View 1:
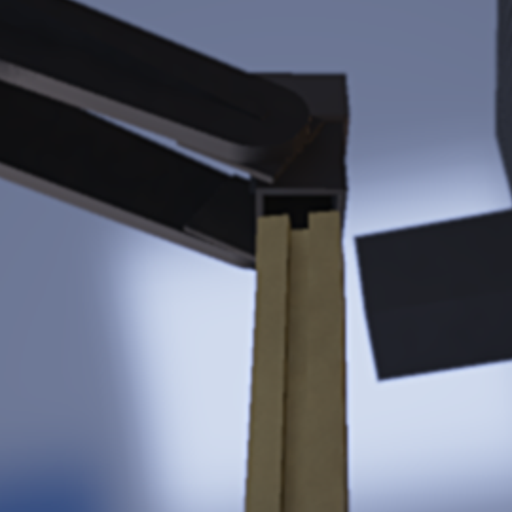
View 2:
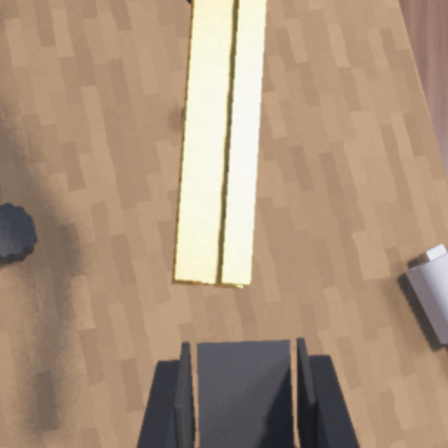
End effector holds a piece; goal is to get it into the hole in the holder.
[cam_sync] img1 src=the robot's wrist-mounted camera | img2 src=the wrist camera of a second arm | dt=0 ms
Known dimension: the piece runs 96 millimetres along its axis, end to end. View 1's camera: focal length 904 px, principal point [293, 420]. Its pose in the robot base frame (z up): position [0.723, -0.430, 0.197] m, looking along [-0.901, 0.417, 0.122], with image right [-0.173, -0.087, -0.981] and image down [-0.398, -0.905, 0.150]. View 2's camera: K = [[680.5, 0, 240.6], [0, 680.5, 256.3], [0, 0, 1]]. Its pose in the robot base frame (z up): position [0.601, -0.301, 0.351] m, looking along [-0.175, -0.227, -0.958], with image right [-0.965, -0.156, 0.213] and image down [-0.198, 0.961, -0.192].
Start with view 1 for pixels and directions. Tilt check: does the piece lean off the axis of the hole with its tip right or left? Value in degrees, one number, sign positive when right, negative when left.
2
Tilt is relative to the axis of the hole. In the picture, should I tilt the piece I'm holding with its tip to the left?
Yes
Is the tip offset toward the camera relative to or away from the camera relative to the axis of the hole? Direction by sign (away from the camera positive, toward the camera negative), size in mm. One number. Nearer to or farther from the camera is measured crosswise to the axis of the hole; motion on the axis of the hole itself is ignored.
-6.8
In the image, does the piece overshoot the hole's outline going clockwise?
No.
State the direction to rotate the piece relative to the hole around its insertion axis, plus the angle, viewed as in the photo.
clockwise, 9°
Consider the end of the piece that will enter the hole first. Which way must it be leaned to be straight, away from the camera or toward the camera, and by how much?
Away from the camera, 5°
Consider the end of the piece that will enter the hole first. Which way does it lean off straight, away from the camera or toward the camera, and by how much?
Toward the camera, 5°
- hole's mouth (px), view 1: [300, 224]
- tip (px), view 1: [303, 241]
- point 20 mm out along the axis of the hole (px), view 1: [303, 295]
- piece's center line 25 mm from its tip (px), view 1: [301, 349]
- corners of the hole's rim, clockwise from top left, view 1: [263, 194], [341, 194], [335, 252], [262, 251]
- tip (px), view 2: [208, 284]
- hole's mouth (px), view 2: [243, 342]
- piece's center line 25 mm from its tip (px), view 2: [216, 168]
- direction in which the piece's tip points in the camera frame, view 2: [-0.06, 0.99, -0.12]
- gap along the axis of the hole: 12.6 mm
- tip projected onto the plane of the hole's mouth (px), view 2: [210, 344]
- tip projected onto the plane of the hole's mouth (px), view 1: [301, 198]
